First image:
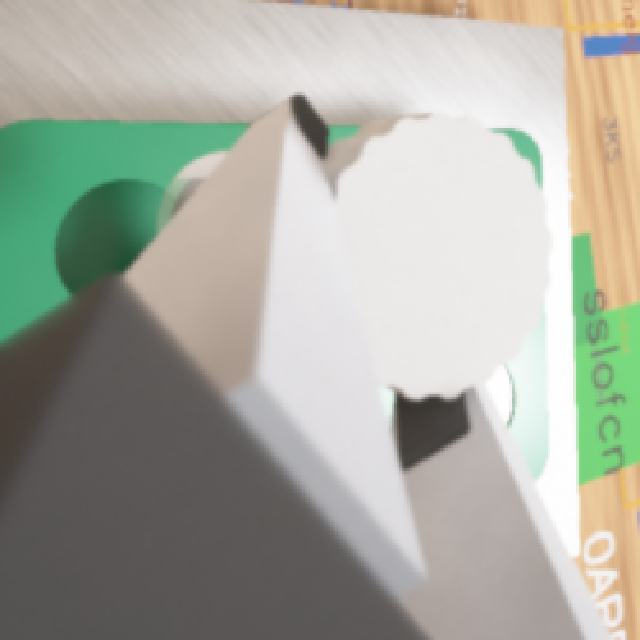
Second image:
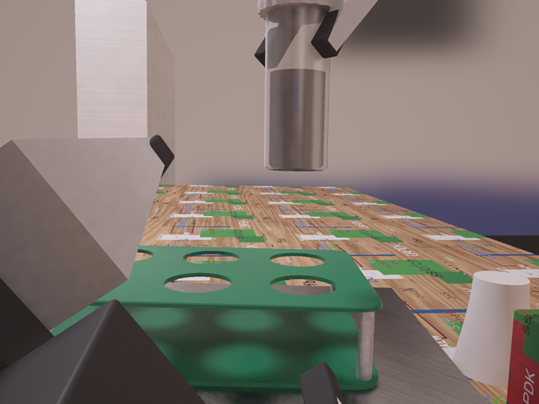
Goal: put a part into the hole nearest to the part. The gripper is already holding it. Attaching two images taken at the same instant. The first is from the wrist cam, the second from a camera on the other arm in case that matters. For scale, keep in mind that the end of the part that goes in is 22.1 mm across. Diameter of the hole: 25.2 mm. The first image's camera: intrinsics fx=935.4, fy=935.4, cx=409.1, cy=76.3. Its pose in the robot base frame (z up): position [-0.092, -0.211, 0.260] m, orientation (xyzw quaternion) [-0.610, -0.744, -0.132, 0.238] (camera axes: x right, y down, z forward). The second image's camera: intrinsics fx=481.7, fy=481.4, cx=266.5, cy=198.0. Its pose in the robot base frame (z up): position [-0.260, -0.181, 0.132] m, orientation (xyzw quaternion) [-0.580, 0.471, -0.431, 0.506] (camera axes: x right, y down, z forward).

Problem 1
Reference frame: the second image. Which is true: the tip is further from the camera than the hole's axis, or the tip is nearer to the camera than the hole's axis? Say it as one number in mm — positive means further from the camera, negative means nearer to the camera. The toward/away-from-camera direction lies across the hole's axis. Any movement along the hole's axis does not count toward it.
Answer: -5.9
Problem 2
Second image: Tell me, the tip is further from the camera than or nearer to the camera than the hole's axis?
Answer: Nearer
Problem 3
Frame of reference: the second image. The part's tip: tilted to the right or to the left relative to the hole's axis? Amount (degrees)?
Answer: 1 degree right
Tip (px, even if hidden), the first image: [227, 224]
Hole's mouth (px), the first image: [125, 246]
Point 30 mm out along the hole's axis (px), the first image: [173, 257]
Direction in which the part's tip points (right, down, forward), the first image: [-0.52, 0.09, 0.85]
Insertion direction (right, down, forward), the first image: [-0.52, 0.10, 0.85]
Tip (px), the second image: [295, 169]
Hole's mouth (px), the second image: [303, 284]
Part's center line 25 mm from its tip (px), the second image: [297, 96]
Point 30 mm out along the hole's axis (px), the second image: [306, 203]
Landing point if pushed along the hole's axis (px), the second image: [292, 288]
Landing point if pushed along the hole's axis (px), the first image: [149, 215]
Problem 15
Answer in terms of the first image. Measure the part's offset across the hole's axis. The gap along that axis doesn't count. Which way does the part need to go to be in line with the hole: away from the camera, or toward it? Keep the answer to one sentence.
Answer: It needs to go toward the camera.
